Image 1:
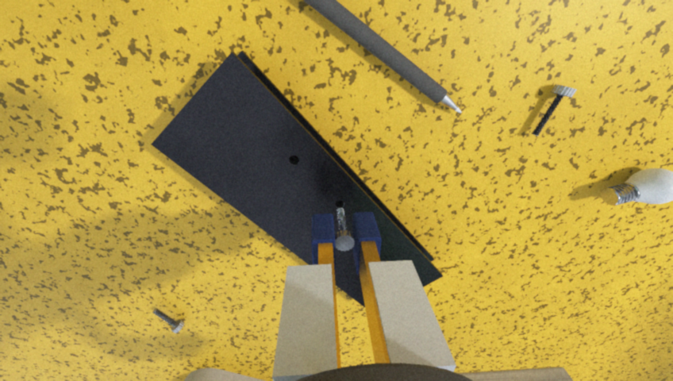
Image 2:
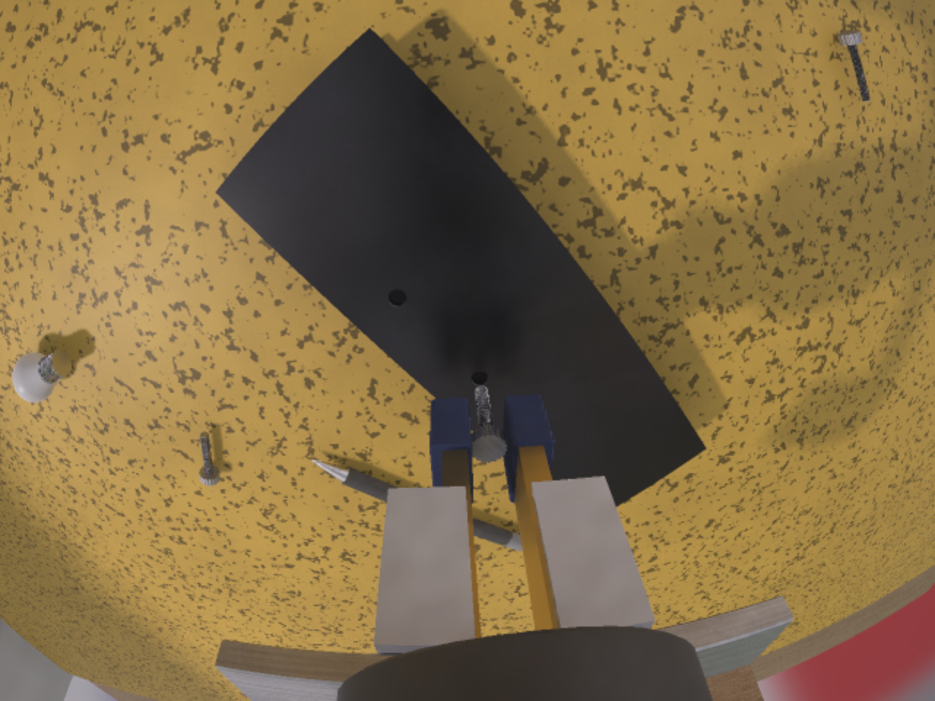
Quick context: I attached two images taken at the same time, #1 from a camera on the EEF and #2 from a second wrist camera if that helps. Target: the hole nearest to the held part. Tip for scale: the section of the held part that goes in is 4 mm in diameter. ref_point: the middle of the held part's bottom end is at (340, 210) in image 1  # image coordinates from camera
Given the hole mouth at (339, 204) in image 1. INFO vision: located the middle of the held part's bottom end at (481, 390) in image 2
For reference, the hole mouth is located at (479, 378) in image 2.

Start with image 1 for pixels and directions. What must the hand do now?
It's lined up and straight, so push it straight in.

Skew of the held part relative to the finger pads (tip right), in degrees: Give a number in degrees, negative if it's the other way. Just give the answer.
0

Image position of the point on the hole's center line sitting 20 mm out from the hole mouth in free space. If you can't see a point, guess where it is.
(342, 226)

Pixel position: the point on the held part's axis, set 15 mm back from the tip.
(342, 227)

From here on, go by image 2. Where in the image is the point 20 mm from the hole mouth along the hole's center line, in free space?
(484, 417)

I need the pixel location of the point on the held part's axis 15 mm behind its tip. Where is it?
(485, 421)

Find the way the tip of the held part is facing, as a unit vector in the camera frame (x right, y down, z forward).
[-0.05, -0.49, 0.87]

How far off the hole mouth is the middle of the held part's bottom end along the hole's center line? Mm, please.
6.4 mm

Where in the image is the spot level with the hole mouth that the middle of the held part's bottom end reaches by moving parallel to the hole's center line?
(479, 379)

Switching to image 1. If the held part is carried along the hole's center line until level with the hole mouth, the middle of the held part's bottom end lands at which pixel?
(339, 204)
